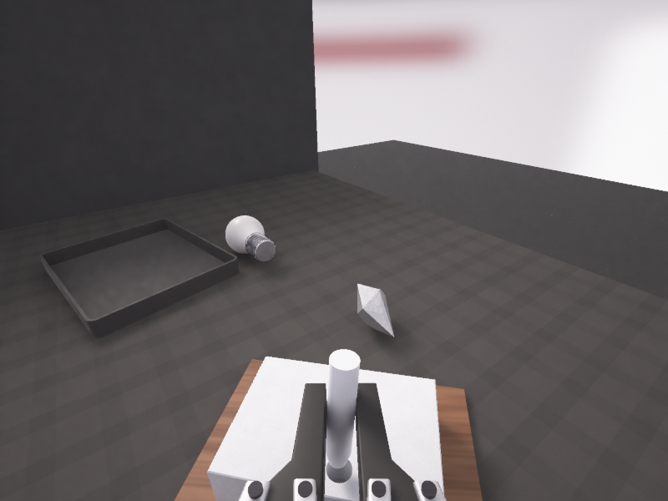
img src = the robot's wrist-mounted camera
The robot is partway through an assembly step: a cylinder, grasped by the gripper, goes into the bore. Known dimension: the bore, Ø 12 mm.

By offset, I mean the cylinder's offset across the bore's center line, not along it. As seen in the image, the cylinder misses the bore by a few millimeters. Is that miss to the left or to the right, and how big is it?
To the left, 1 mm
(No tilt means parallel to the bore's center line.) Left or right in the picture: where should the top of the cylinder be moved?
Left
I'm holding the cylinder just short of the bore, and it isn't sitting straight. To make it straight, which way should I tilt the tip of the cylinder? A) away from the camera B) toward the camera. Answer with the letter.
A
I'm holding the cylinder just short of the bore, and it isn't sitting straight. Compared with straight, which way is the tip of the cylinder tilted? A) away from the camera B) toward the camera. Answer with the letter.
B
